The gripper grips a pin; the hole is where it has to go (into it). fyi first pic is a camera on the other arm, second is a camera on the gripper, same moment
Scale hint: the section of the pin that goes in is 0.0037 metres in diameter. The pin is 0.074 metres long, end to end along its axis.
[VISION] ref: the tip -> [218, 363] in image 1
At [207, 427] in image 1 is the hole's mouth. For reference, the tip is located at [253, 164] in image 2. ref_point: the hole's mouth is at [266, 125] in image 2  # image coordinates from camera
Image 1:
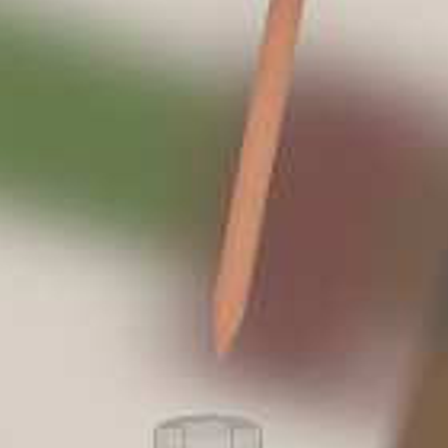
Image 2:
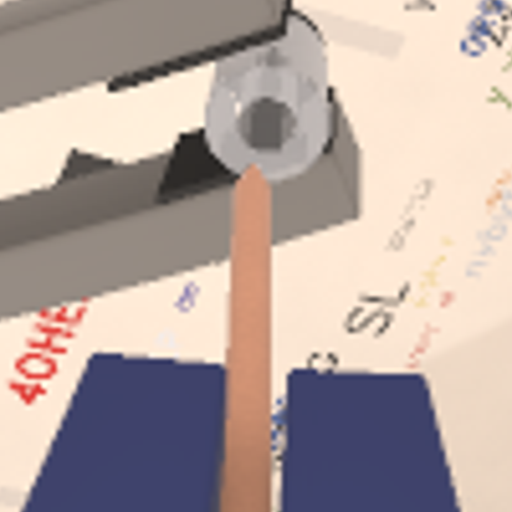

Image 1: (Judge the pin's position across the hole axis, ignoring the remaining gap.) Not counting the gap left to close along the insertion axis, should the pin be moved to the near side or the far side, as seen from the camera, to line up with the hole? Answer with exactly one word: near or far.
far
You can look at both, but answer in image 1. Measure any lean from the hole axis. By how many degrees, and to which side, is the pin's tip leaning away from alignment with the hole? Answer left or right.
10 degrees, left
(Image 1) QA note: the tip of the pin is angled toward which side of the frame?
Left
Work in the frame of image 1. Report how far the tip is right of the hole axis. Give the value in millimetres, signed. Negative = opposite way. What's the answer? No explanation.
1.3
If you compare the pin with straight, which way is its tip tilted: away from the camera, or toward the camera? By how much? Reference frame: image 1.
Away from the camera, 3 degrees
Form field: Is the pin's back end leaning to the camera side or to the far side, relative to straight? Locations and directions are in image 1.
The back end leans 3° to the camera side.
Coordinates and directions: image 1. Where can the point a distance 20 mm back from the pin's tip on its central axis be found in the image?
[250, 191]
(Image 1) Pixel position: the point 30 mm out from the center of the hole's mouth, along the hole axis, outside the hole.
[207, 171]
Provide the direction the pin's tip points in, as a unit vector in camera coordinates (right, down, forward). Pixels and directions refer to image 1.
[-0.17, 0.91, 0.38]
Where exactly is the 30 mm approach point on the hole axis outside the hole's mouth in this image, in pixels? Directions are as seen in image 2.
[258, 224]
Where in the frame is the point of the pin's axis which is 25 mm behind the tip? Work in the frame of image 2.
[250, 301]
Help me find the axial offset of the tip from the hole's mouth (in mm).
8.3
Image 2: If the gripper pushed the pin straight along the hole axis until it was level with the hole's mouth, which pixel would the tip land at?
[255, 140]
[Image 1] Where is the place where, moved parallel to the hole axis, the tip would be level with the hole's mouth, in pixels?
[218, 430]
